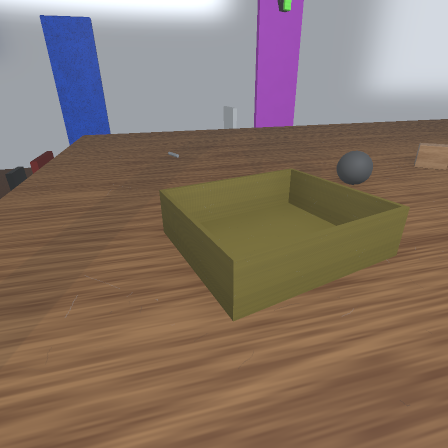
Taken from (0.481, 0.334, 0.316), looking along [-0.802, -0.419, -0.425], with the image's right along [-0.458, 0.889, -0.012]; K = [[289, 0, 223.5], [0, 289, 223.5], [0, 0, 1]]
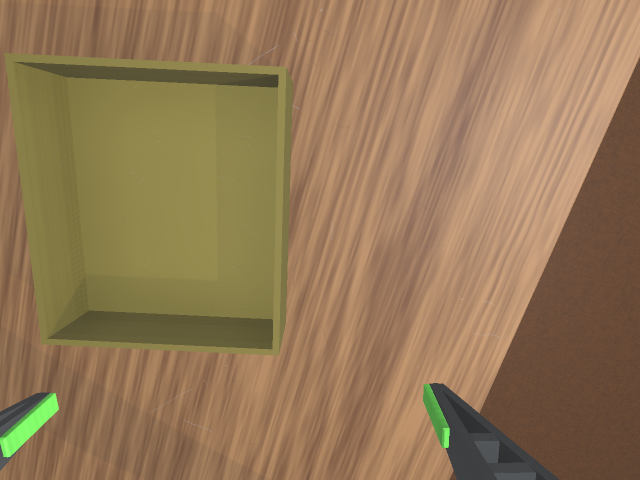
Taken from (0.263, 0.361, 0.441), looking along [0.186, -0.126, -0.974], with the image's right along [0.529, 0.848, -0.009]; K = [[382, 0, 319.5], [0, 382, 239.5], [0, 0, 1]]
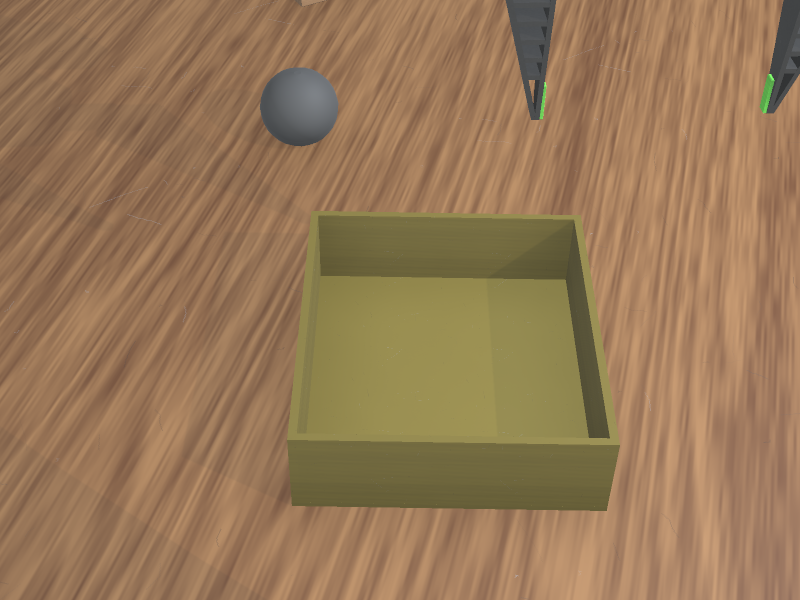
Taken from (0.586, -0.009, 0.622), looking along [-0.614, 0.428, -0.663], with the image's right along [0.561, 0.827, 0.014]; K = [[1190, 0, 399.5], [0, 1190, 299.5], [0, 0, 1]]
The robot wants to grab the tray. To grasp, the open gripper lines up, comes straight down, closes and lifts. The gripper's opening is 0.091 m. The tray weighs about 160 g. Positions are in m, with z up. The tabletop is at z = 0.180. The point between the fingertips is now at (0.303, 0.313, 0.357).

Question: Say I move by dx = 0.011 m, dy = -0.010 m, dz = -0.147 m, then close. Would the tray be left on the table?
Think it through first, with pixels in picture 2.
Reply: Open fingertips: (214, 274) and (358, 270)
Their height above the table: 0.030 m
Way in: clear.
The fingers overlap it by 0.016 m from their tips.
Width at the pads: 0.003 m
Once gripped, the pads press on it head-on.
Weight: about 160 g
Center of mass: (174, 209), 0.079 m horizontally from the middle of where it's gripped
The pads can hold that.
Answer: No
